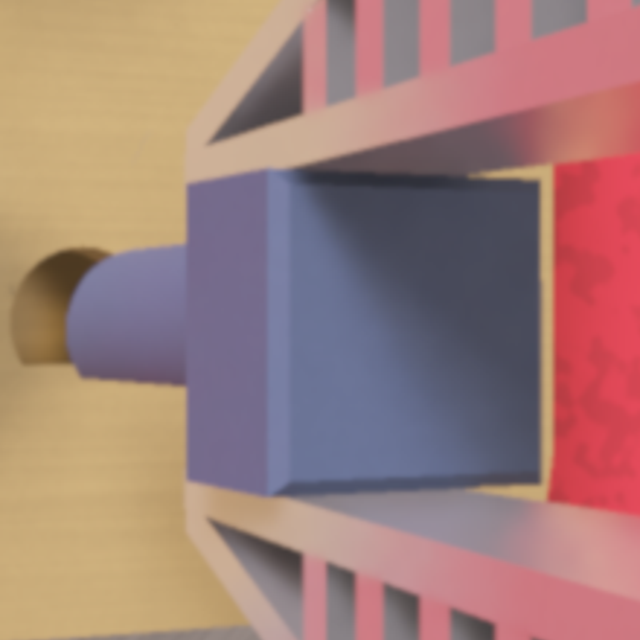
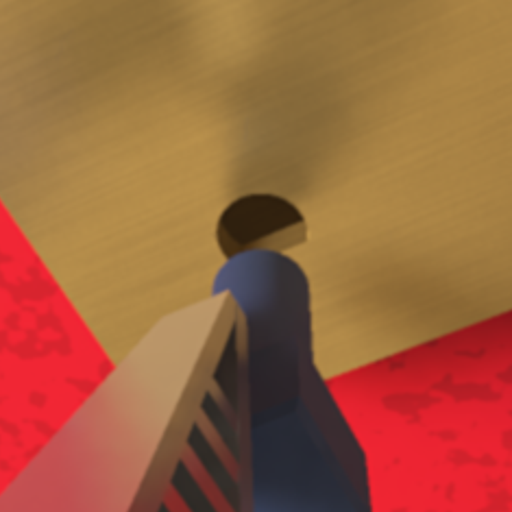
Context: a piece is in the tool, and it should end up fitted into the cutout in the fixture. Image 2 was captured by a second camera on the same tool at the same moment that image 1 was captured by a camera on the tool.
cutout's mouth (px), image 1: (83, 322)
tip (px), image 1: (144, 330)
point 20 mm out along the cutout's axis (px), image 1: (157, 322)
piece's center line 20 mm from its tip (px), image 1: (245, 331)
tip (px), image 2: (261, 292)
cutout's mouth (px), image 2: (261, 234)
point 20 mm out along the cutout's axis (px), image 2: (256, 303)
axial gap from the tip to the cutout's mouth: 0.0161 m
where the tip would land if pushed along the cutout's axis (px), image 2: (265, 237)
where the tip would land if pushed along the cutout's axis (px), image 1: (85, 329)

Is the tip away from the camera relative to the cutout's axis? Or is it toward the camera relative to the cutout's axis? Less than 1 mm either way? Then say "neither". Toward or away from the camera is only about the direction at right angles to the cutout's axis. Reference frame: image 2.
neither

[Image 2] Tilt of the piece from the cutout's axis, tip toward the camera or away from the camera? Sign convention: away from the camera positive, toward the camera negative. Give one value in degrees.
1
